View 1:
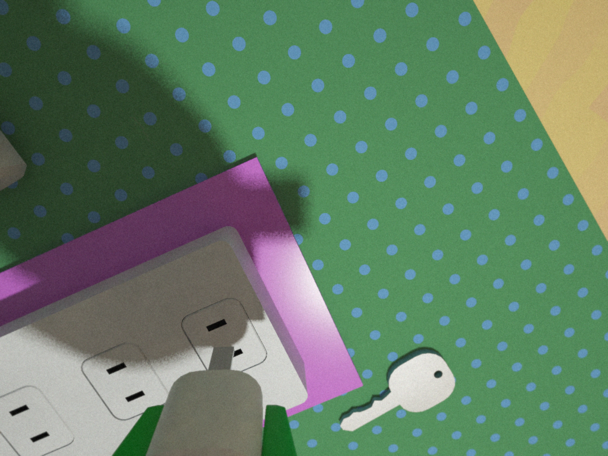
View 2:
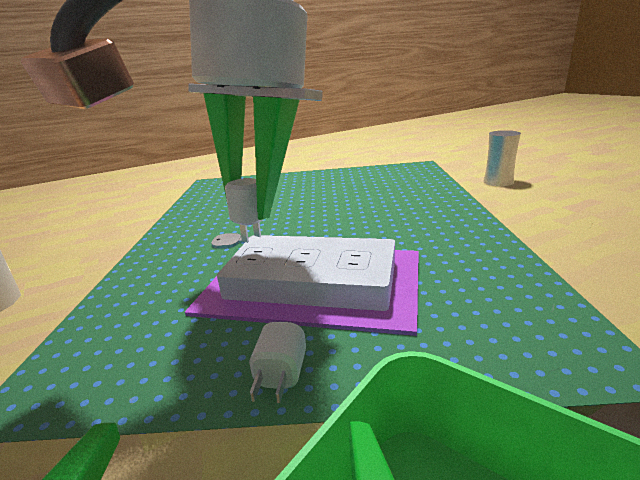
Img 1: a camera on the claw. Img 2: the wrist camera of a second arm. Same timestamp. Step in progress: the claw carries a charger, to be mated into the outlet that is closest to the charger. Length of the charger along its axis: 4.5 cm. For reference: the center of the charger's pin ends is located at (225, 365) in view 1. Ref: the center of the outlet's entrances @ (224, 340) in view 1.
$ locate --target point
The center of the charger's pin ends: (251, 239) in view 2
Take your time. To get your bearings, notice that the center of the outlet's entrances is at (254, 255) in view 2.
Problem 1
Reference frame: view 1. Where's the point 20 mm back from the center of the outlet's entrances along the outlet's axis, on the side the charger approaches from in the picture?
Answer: (215, 376)
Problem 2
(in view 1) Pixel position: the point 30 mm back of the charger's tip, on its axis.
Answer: (209, 445)
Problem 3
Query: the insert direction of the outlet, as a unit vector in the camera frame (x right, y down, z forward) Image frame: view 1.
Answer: [-0.06, -0.26, 0.96]
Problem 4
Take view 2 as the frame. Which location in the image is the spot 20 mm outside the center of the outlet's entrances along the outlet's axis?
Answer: (250, 231)
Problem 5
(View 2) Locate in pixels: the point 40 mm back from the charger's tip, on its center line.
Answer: (245, 187)
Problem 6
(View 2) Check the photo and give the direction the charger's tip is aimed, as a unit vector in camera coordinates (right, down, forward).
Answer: [0.05, 0.92, 0.40]
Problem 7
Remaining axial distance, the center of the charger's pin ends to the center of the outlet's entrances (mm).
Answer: 13.0 mm
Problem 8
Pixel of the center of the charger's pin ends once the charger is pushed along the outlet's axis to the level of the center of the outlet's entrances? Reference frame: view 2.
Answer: (254, 254)
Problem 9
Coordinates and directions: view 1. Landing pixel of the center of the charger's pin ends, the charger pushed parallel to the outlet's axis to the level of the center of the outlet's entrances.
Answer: (230, 342)
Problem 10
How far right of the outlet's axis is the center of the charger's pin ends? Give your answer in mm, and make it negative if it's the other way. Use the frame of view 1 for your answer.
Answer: 2.1
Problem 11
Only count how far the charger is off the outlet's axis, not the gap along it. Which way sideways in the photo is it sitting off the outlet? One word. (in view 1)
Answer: right
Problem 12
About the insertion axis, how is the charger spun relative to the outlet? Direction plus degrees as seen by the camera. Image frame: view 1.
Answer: CW 24°
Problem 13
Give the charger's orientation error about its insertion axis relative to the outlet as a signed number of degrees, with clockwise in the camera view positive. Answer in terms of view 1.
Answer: 24°
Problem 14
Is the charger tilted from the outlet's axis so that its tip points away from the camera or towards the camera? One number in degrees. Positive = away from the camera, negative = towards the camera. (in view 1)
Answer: -3
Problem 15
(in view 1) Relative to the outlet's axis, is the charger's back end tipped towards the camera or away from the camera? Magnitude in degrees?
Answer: Away, 3°
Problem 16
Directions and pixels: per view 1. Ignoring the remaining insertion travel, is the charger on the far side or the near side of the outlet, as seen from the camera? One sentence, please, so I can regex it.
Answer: It is on the far side.
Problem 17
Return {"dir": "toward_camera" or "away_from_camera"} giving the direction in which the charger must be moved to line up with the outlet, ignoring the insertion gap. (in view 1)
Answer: {"dir": "toward_camera"}
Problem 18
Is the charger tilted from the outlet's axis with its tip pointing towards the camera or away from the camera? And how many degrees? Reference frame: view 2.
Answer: Towards, 3°
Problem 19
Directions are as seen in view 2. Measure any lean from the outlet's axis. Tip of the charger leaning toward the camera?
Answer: Yes
